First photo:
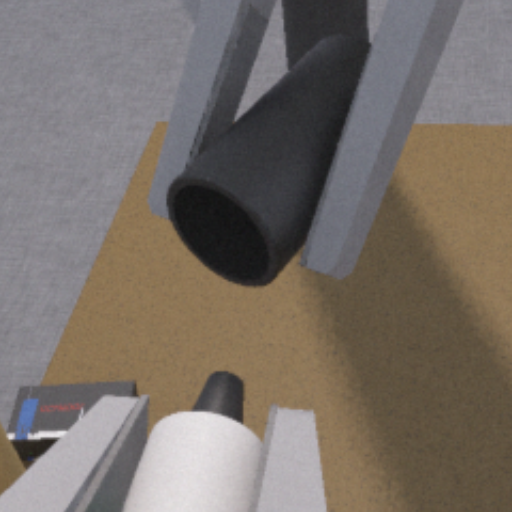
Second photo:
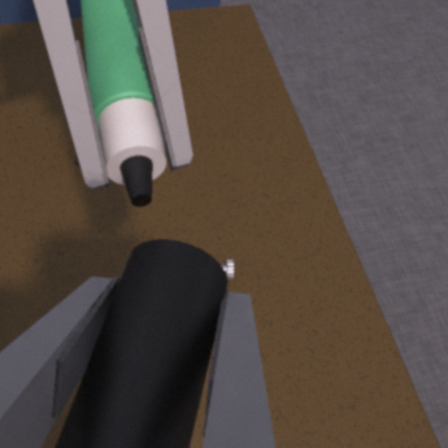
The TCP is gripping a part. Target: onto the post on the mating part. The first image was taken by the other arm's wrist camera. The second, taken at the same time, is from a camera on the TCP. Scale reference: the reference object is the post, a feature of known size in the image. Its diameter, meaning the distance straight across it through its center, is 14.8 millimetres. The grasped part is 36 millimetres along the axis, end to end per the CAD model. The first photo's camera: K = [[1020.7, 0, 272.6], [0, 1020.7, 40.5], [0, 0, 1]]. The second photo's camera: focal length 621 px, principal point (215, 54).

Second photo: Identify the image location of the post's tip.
(141, 200)
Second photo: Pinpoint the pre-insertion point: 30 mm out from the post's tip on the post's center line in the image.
(162, 341)
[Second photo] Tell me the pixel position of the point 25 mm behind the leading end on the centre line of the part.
(134, 413)
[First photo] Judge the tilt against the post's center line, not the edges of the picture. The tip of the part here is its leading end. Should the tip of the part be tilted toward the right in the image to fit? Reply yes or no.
yes
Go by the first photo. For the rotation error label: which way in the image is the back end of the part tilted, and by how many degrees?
Right, 23.0°
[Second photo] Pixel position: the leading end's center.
(178, 270)
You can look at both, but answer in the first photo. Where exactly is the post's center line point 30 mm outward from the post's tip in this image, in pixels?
(268, 213)
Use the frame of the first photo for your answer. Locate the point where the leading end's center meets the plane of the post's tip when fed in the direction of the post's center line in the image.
(184, 351)
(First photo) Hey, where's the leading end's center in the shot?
(220, 233)
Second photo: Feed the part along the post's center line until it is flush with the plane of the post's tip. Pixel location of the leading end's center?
(162, 183)
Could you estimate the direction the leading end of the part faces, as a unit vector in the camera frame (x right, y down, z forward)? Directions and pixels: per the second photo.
[0.22, -0.59, 0.78]
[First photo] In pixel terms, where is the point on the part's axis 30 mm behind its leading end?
(338, 108)
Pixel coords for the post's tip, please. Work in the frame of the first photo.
(225, 383)
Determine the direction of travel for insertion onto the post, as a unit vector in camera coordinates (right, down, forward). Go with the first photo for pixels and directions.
[-0.16, 0.52, -0.84]
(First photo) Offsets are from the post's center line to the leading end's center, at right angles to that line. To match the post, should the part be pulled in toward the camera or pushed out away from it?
Pushed out
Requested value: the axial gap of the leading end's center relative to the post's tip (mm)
20.0 mm
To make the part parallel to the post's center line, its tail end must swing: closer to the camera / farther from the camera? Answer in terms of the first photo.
Farther
